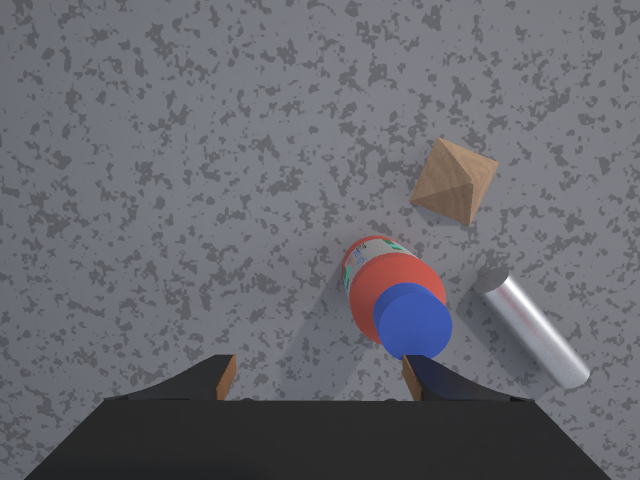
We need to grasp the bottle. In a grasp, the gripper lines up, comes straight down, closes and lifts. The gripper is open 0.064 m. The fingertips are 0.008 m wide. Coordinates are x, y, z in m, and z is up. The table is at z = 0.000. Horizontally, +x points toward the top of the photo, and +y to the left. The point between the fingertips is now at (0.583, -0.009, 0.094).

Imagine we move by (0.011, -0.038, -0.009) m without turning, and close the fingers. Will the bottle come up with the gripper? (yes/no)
yes
